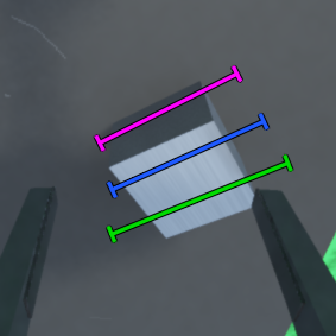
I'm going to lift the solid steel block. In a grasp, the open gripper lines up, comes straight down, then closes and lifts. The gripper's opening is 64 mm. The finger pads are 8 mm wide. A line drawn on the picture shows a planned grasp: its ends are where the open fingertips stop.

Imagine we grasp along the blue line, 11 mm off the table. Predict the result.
It's held firmly, and lifts cleanly.
